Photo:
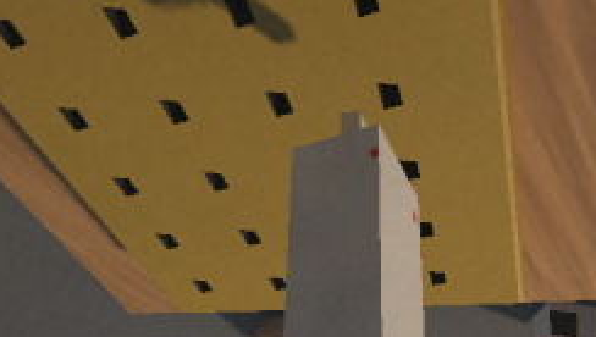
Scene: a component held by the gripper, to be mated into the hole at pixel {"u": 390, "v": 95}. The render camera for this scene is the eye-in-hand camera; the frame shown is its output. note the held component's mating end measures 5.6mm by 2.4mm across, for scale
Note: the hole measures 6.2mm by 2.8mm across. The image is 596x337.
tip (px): (357, 124)
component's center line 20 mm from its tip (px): (357, 246)
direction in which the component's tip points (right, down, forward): [0.01, -0.85, 0.52]
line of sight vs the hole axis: 54.0°
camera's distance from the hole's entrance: 14.0 cm
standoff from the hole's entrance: 7.7 mm
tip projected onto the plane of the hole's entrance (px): (360, 74)
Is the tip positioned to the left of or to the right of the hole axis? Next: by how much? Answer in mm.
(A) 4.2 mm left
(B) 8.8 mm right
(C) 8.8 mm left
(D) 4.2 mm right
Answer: A
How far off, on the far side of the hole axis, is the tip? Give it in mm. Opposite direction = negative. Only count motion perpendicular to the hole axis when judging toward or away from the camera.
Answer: -4.2
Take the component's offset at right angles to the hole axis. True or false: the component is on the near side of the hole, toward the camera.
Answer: True
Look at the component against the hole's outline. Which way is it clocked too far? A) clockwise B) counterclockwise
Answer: B
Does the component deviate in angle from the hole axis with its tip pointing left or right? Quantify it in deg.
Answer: left, 2.9°
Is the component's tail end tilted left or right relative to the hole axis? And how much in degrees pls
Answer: right, 2.9°
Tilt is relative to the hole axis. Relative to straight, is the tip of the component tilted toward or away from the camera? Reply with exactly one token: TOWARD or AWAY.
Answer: AWAY
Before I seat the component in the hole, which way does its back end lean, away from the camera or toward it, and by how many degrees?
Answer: Toward the camera, by 10.6 degrees.
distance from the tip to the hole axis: 5.9 mm
